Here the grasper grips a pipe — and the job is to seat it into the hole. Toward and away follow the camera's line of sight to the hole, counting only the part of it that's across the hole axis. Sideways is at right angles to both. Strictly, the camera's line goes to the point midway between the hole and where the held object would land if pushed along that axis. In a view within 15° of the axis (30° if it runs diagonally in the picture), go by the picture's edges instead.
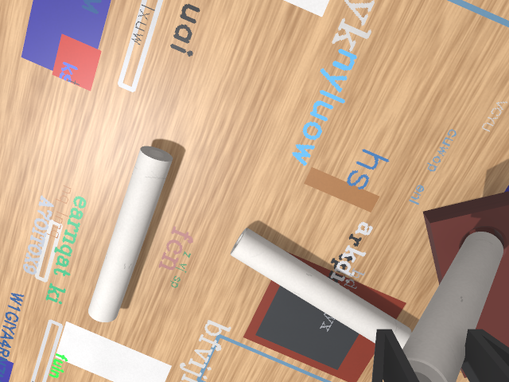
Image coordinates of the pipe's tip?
(482, 248)
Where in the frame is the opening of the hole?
(483, 246)
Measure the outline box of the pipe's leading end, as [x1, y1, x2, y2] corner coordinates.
[463, 231, 503, 265]
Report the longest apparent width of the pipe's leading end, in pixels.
41 px
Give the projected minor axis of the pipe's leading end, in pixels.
33 px
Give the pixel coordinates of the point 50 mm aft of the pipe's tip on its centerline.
(450, 318)
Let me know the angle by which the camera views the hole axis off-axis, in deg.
31.3°
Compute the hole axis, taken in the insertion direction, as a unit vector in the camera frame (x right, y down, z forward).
[0.12, -0.32, 0.94]
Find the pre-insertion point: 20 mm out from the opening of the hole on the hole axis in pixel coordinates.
(504, 273)
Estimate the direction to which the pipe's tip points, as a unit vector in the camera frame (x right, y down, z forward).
[0.57, -0.28, 0.78]
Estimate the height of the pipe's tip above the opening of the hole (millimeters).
4.8 mm
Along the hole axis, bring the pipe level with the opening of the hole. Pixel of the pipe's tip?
(478, 242)
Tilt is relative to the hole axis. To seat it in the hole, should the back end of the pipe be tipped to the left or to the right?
right
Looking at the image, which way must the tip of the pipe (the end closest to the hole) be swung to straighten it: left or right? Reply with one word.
left
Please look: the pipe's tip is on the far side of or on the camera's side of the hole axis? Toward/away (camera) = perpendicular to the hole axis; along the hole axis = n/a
Camera's side
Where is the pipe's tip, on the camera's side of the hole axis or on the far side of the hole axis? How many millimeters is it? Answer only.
Camera's side, 2.4 mm
